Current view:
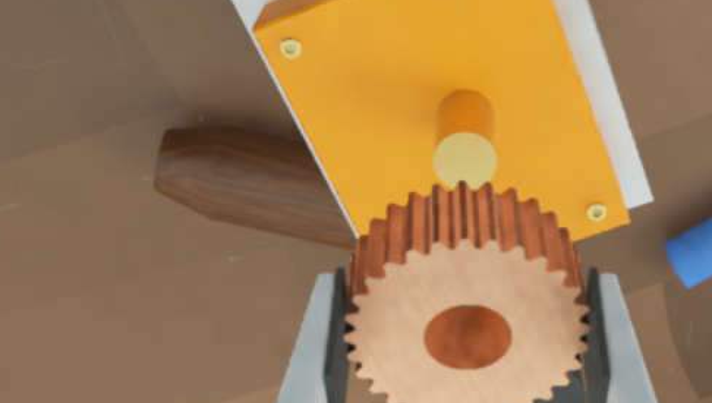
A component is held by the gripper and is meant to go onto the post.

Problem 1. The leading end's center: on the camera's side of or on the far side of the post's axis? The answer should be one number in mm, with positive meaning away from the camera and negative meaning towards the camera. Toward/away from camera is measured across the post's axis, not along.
-0.1
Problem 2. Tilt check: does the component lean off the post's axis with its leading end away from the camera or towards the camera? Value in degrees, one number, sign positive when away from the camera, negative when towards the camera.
-6.3
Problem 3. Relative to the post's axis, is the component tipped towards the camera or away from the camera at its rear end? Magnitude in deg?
Away, 6.3°
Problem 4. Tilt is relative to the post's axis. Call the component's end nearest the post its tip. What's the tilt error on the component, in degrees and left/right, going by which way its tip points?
1.8° left
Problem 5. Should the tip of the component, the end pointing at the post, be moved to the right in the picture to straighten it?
Yes
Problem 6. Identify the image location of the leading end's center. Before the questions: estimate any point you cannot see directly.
(464, 276)
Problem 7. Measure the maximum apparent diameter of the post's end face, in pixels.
64 px
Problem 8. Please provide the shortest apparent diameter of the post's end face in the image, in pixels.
57 px
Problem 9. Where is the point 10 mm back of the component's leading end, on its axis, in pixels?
(467, 322)
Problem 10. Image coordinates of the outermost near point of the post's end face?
(465, 132)
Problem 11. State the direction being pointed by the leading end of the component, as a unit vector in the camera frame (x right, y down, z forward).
[-0.03, -0.62, 0.79]
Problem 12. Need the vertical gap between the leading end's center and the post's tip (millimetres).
37.4 mm
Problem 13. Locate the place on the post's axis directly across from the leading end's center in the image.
(464, 277)
